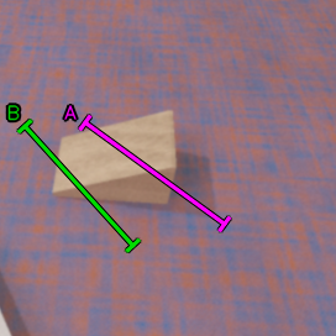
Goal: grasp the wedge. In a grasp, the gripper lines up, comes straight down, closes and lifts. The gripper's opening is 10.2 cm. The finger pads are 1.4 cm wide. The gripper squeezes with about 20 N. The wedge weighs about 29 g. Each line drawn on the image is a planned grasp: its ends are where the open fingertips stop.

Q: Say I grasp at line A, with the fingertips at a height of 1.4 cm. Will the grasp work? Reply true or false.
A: false
